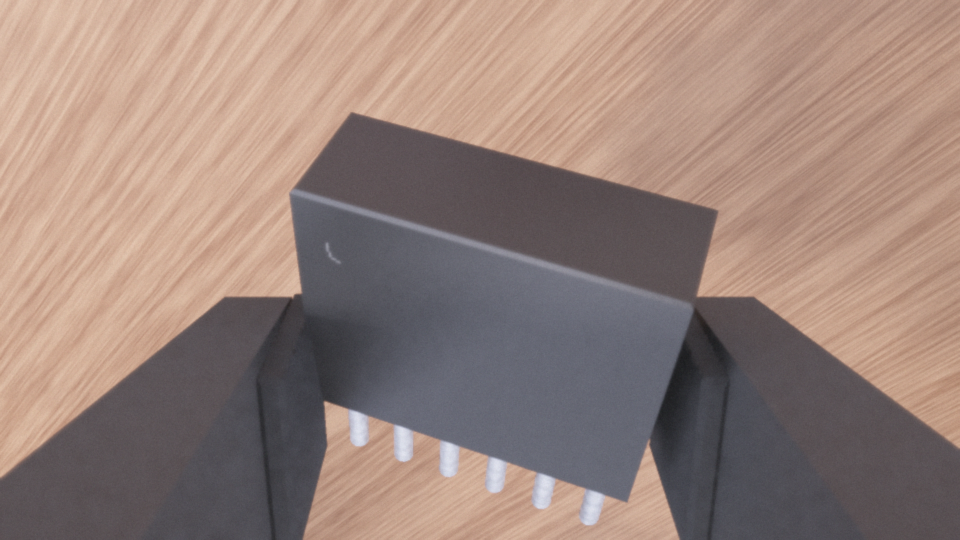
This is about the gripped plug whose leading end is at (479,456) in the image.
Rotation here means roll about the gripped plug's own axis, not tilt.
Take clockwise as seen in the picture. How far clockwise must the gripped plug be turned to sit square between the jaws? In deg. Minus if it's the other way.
-20
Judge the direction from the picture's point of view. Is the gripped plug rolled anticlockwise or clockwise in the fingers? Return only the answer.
Clockwise
